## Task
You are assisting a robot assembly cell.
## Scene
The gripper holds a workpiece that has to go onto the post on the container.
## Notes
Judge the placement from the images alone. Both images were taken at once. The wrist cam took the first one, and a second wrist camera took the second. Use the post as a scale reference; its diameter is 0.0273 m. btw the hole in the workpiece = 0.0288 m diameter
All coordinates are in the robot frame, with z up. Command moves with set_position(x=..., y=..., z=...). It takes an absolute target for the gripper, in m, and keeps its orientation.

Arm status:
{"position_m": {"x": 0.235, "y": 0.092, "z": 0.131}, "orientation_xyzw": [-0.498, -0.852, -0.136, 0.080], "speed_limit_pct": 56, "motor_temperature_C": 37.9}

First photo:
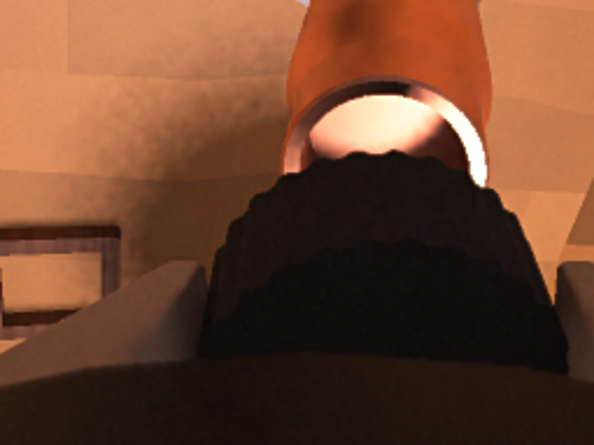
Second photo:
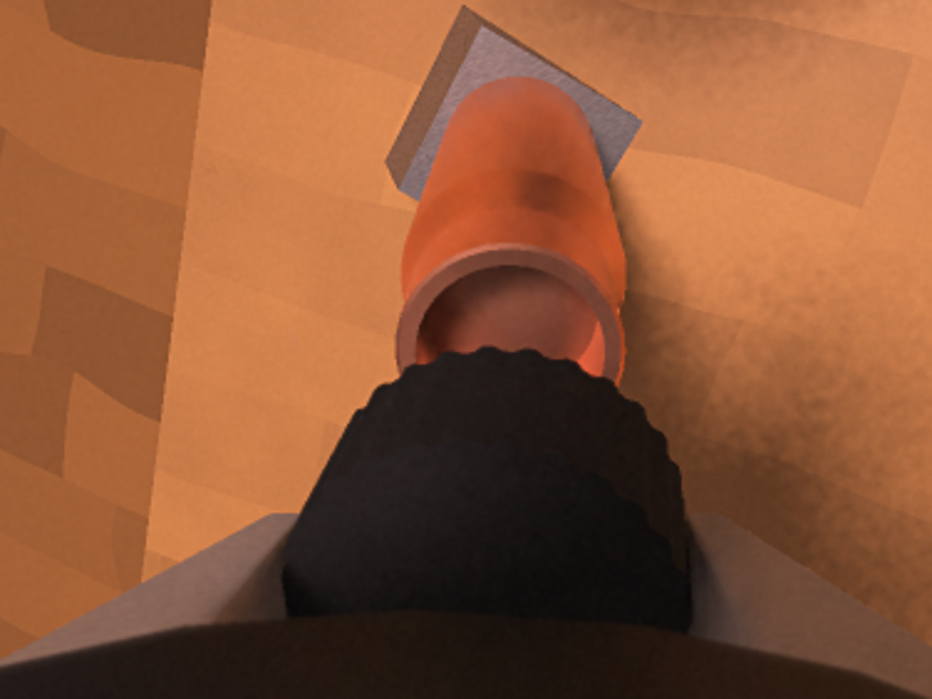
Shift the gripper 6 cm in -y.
set_position(x=0.235, y=0.032, z=0.131)
